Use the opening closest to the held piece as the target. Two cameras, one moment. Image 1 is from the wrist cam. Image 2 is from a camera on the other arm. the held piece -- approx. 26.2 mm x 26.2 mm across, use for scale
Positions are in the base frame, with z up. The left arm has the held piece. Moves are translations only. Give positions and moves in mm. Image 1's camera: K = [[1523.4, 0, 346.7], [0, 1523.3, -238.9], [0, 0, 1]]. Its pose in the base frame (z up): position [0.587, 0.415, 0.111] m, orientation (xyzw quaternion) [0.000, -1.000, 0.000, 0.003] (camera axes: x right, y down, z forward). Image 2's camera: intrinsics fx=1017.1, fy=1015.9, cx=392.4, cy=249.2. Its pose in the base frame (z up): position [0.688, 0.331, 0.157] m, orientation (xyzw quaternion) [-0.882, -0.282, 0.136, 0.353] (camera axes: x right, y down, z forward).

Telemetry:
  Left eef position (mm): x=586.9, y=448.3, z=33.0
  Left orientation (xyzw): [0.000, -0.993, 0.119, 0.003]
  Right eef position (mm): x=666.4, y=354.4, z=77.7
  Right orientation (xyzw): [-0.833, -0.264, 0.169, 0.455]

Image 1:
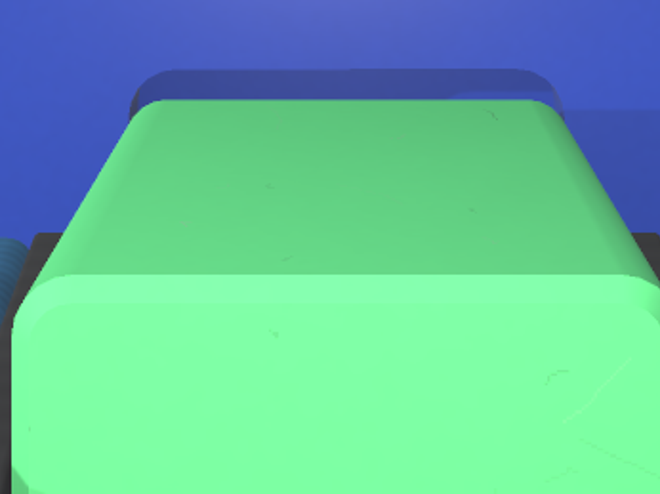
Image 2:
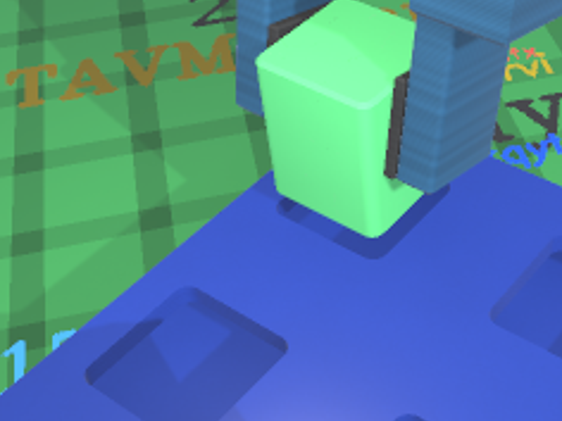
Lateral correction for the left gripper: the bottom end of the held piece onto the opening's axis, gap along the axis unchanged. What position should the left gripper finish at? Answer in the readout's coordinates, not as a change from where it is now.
x=586.9, y=448.1, z=33.0
